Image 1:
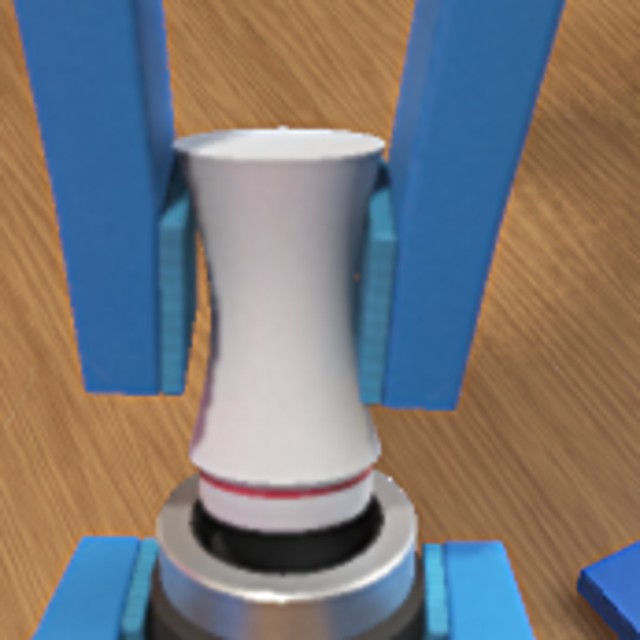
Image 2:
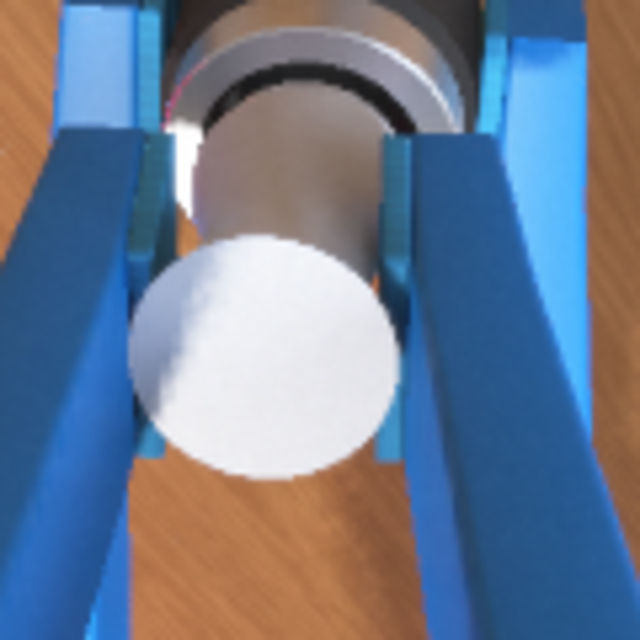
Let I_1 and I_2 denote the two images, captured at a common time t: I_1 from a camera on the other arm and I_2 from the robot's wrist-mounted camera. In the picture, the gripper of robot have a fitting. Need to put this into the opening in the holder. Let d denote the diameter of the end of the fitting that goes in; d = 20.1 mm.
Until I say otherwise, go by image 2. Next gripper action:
Swing the fitting's rear end 12° to the far side, pivoting on its tip. Then guide it straight in.
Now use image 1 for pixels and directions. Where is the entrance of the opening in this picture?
[287, 516]
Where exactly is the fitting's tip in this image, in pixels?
[285, 498]
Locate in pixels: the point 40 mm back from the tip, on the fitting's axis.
[279, 145]
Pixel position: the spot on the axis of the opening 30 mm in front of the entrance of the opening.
[282, 283]
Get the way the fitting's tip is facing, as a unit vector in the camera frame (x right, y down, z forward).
[0.00, 0.90, 0.43]
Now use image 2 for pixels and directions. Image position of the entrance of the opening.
[310, 158]
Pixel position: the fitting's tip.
[307, 171]
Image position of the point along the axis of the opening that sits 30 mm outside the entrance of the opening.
[281, 346]
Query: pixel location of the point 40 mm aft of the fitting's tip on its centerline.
[262, 359]
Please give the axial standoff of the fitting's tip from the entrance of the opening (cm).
0.26 cm
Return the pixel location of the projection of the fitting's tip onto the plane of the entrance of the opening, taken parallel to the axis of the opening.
[309, 157]
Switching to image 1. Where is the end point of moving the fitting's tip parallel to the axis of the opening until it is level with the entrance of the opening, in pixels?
[286, 516]
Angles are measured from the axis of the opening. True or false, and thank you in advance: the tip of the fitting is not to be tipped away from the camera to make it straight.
False
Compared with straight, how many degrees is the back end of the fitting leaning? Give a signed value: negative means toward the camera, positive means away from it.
+12°
